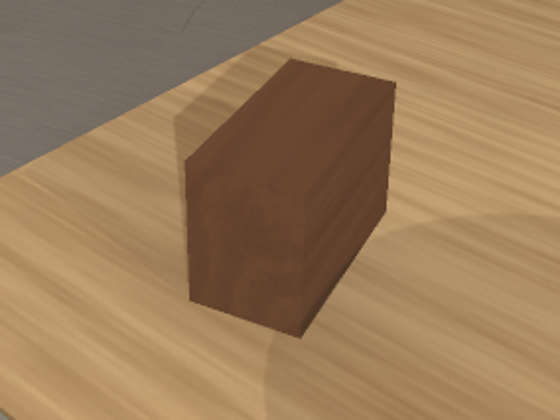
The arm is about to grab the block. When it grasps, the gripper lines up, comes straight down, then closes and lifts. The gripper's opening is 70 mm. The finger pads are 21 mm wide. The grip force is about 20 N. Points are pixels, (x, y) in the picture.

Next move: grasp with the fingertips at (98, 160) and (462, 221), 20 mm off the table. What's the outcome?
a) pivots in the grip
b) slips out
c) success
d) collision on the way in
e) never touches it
c
